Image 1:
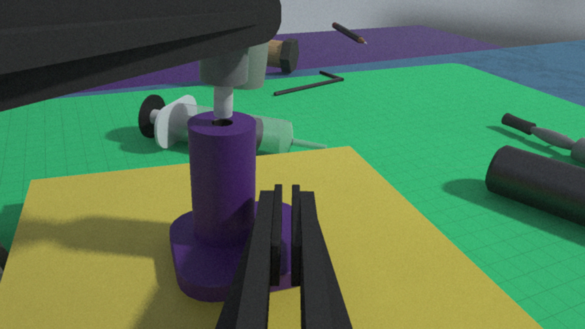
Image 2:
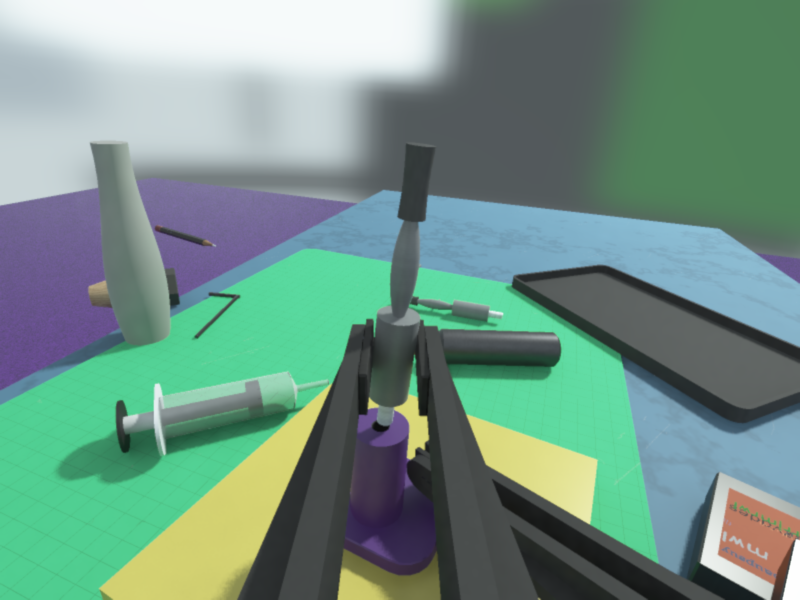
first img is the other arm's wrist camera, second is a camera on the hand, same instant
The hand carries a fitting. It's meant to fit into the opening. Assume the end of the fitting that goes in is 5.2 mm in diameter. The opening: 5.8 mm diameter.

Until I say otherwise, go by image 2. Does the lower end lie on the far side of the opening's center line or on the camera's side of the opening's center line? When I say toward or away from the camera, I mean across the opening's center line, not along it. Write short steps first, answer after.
Image 2: lower end at x=384, y=420, opening at x=380, y=425
Image 1: lower end at x=223, y=114, opening at x=222, y=122
Let g be the gap along the axis, d the offset away from image 2's camera, and s the offset to the right in image 2
s ≈ 1.3 mm
In image 2 it looks 1.7 mm out along the axis: 0.76 g + 0.65 d = 1.7
In image 1 it looks 0.3 mm across the axis (right is positive): 0.79 d + 0.61 s = 0.3
Solving: g = 2.8 mm, d = -0.6 mm
Final answer: Camera's side
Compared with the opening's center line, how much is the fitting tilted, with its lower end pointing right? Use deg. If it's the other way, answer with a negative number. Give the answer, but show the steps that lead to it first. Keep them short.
Lower end at x=384, y=420
50 mm back along its center line: x=403, y=280
If it were straight, that would be at x=392, y=279
The difference has a component of 10.7 px right
At about 3.55 px/mm, that's 10.7 / 3.55 = 3.0 mm
Its back end leans asin(3.0 / 50) = 3° that way, so its lower end points left
Final answer: -3
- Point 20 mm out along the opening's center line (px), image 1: x=220, y=51
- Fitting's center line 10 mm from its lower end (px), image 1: x=223, y=80
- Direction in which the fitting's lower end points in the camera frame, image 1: [-0.09, 0.87, 0.49]
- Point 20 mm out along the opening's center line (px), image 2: x=383, y=375
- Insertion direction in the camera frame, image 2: [-0.06, 0.91, 0.41]
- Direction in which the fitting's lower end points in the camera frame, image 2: [-0.12, 0.90, 0.41]
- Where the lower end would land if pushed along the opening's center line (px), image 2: x=384, y=427
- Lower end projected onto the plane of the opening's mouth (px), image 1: x=223, y=124
